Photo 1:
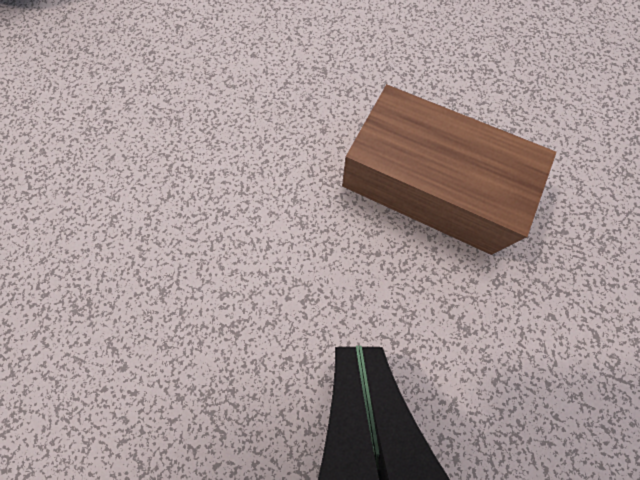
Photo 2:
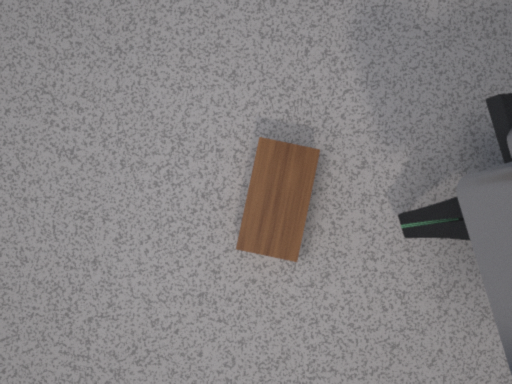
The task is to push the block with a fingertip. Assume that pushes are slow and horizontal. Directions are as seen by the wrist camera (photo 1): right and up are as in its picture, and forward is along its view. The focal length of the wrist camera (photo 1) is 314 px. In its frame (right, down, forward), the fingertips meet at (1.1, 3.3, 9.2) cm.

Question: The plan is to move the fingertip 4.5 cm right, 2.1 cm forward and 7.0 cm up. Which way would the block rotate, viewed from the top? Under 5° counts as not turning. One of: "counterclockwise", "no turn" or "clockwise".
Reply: counterclockwise
